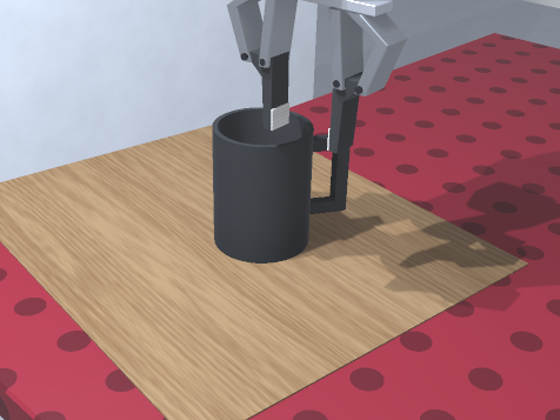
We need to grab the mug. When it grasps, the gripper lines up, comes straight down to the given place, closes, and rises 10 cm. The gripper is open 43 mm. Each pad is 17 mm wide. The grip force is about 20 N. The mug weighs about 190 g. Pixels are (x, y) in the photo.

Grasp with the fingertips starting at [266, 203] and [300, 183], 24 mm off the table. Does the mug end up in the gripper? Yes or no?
Yes
